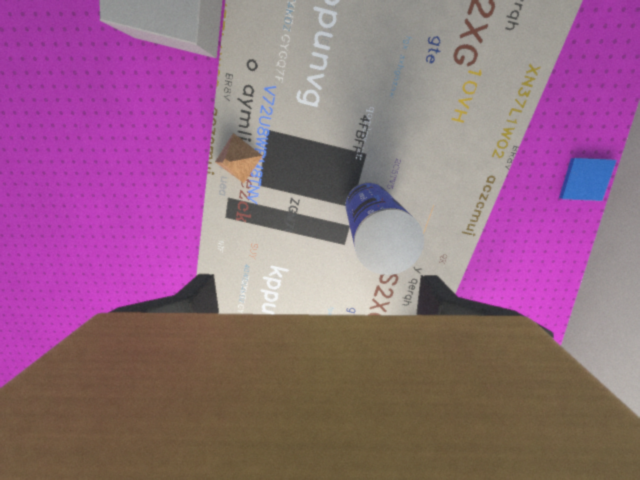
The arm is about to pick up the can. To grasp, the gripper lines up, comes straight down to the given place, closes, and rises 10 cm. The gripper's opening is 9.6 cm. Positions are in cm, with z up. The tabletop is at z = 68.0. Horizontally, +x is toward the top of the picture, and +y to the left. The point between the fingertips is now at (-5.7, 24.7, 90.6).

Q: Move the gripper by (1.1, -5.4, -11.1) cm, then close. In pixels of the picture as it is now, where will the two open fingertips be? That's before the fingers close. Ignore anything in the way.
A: (329, 214) and (448, 214)

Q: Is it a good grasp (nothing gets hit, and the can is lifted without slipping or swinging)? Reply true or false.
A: true

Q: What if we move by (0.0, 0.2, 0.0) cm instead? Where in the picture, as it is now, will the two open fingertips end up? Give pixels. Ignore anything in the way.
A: (212, 293) and (413, 294)

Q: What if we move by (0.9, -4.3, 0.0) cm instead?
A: (305, 277) and (514, 278)

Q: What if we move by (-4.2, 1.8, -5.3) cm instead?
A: (225, 308) and (364, 309)

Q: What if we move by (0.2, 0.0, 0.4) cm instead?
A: (213, 294) and (421, 296)
